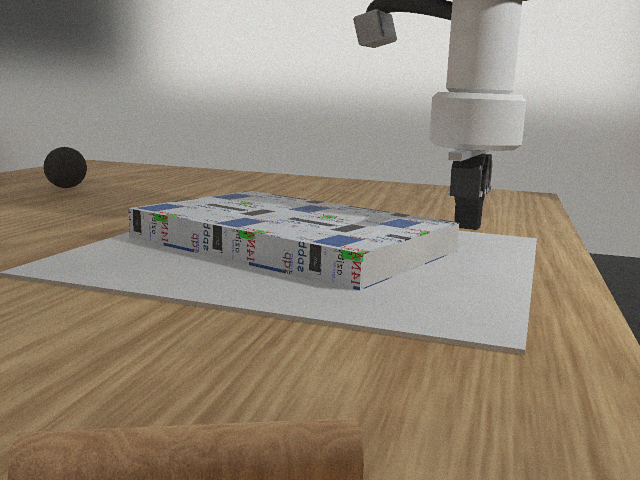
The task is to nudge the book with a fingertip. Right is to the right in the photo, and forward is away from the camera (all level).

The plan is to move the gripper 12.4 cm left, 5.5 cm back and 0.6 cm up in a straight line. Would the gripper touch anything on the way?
Yes
